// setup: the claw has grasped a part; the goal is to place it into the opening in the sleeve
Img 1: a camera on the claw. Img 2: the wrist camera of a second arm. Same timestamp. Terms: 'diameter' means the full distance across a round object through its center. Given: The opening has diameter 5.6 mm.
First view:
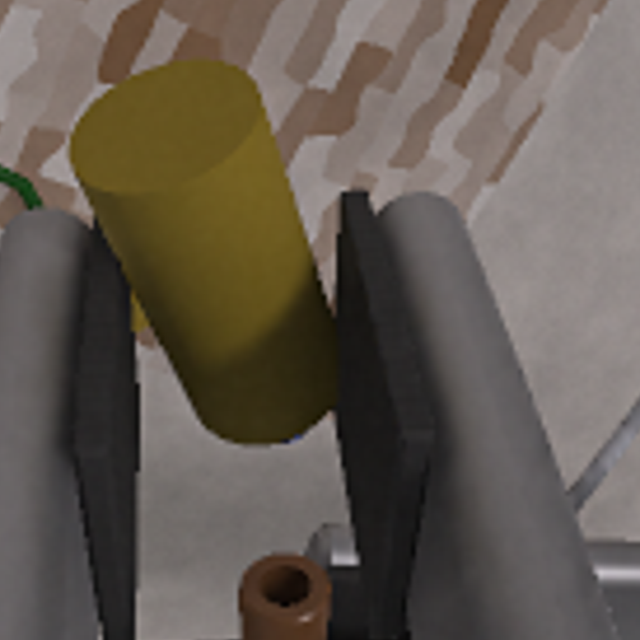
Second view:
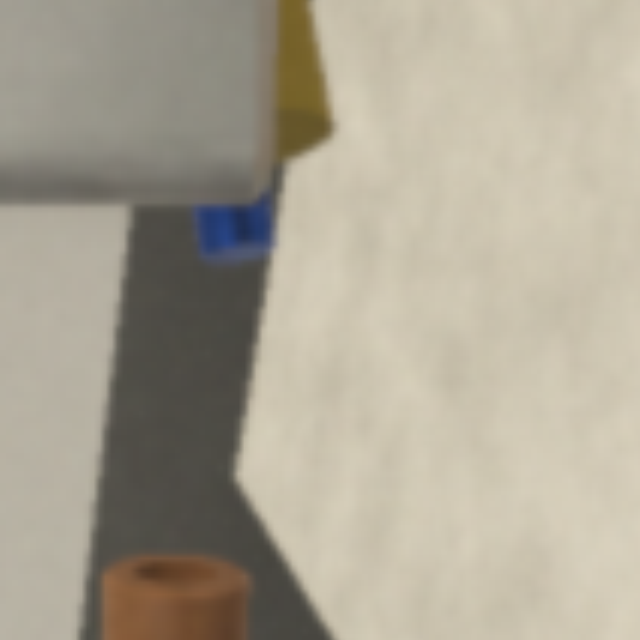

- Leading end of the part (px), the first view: [286, 423]
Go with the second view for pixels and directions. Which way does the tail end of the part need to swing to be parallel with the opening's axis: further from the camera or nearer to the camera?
Nearer
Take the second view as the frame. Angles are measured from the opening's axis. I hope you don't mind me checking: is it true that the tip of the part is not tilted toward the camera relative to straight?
No
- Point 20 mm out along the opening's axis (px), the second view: [181, 269]
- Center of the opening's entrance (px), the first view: [285, 585]
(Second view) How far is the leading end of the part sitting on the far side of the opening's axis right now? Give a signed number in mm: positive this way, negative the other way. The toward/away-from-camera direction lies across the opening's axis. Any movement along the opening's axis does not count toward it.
0.2
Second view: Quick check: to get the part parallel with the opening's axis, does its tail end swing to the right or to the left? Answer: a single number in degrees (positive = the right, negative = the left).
10
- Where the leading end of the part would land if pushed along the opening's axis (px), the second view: [231, 572]
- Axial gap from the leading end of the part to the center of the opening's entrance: 21.1 mm
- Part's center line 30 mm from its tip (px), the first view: [196, 204]
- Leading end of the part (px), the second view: [239, 253]
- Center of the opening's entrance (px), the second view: [176, 571]
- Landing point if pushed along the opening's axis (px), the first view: [282, 559]
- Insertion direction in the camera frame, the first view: [0.04, 0.85, 0.53]
